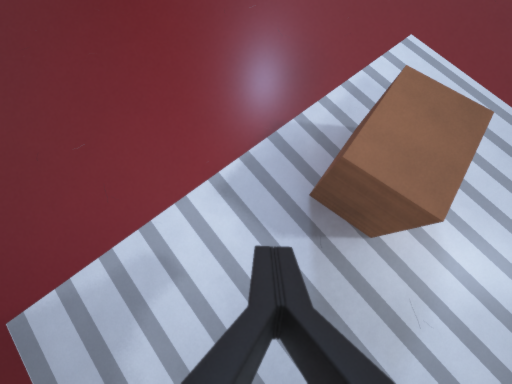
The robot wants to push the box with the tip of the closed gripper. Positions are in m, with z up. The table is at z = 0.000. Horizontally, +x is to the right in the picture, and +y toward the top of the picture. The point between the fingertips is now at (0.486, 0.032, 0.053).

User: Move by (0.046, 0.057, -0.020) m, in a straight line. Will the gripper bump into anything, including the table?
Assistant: Yes

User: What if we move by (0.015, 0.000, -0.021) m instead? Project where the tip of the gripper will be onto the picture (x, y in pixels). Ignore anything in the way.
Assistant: (297, 262)

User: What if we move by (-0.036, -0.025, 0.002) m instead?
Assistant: (172, 335)

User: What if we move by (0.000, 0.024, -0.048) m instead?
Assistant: (262, 223)

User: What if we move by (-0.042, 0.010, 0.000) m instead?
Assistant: (167, 235)
